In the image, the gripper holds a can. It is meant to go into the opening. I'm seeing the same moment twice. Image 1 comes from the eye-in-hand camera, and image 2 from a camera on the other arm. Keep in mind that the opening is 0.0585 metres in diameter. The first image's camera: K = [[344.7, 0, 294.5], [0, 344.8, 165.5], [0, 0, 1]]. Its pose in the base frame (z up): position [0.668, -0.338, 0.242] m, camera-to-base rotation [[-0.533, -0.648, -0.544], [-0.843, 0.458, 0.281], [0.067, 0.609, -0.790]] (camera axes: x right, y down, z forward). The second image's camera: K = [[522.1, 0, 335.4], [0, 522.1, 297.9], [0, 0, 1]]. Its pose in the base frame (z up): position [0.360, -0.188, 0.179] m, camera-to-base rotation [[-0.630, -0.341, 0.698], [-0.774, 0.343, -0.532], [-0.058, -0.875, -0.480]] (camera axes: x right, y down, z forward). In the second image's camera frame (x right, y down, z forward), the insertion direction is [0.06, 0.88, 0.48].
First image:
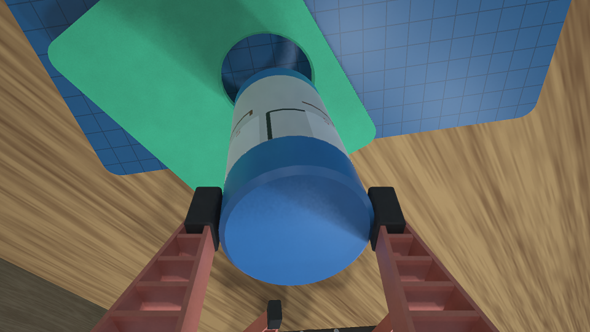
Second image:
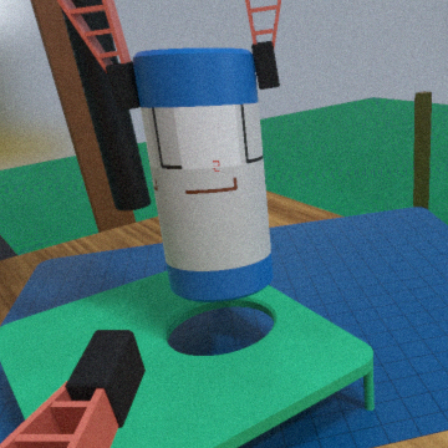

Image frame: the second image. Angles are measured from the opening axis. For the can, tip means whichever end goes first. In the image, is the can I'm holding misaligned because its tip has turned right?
No

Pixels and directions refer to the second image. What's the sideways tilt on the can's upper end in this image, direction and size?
Right, 3.1°

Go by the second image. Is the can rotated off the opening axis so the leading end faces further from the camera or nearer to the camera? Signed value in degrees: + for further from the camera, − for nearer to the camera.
-5.9

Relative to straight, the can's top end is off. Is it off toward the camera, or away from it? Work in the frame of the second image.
away

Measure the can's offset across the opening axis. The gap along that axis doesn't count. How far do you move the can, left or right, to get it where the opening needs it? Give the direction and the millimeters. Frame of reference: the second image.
5 mm left

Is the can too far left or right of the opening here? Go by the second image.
right

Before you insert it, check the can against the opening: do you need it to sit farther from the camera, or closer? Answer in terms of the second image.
Farther
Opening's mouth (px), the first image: (266, 81)
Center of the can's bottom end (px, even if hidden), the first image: (278, 110)
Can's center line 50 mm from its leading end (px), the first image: (284, 150)
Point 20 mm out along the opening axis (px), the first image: (266, 95)
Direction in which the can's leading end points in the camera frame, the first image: [-0.10, -0.52, 0.85]
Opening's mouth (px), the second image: (220, 323)
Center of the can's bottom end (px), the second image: (223, 284)
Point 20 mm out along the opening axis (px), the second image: (214, 291)
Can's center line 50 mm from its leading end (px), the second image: (210, 185)
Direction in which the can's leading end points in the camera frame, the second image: [0.03, 0.93, 0.38]
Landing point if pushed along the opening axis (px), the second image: (231, 328)
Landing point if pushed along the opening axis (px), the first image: (277, 90)

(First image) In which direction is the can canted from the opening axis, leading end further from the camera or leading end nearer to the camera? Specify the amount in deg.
Further, 6.3°

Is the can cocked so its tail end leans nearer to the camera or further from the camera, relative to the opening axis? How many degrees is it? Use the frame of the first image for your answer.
Nearer, 6.3°
